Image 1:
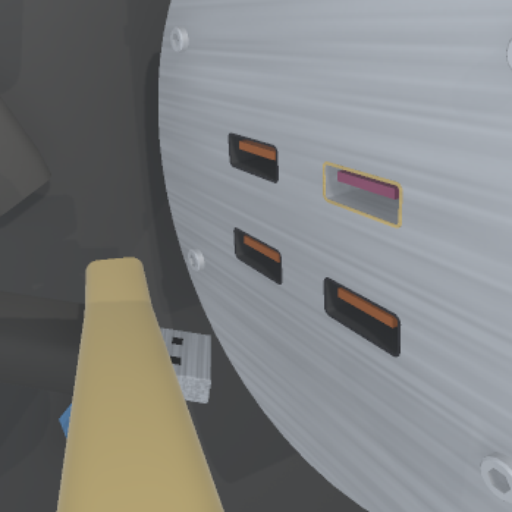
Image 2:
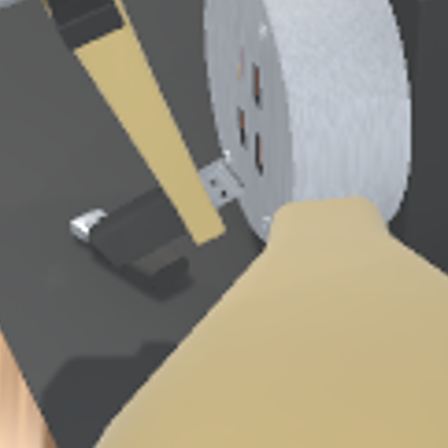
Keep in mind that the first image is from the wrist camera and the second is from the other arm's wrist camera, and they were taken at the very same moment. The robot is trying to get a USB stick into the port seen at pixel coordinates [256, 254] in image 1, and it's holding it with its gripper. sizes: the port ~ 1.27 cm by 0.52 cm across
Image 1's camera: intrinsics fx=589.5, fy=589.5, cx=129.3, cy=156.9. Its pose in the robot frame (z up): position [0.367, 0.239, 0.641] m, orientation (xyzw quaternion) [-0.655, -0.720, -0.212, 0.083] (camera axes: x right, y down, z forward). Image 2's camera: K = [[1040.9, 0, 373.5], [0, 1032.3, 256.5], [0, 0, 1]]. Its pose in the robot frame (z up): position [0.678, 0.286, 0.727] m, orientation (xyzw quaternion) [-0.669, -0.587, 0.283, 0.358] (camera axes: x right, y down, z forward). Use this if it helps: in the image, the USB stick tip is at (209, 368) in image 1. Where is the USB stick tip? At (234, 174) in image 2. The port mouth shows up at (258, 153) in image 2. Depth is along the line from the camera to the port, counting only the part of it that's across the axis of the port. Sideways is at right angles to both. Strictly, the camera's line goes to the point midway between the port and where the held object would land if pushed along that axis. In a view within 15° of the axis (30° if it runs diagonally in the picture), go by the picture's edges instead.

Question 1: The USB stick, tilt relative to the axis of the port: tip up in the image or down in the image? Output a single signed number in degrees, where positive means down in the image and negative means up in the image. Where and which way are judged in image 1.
26

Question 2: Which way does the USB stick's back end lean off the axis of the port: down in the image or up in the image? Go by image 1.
Up

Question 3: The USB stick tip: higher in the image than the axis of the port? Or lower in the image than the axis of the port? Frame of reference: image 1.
Lower

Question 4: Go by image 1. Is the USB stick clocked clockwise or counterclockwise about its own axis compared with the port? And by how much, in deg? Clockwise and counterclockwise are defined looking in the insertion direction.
4° clockwise

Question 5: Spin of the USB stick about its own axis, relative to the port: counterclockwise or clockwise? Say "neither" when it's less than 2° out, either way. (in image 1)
Clockwise

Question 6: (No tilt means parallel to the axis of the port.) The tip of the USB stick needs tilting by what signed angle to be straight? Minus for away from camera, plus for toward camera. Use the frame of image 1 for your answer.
-20°

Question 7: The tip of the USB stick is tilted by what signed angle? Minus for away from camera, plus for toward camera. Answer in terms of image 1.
+20°
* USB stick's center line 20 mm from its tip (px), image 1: (88, 348)
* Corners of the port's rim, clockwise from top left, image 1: (234, 228), (279, 253), (280, 283), (236, 255)
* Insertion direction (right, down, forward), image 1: [0.91, -0.19, 0.36]
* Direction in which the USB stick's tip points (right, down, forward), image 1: [0.99, 0.13, -0.10]
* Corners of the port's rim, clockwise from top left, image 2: (255, 131), (260, 139), (261, 175), (256, 167)
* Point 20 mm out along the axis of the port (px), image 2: (195, 164)
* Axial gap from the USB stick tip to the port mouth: 12 mm
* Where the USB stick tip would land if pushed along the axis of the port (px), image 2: (274, 167)
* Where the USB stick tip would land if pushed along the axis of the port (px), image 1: (272, 344)

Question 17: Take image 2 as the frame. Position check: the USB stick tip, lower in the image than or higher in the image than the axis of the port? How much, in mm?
5 mm lower

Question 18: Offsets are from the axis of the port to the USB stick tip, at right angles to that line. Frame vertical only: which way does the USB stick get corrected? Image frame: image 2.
Toward the top
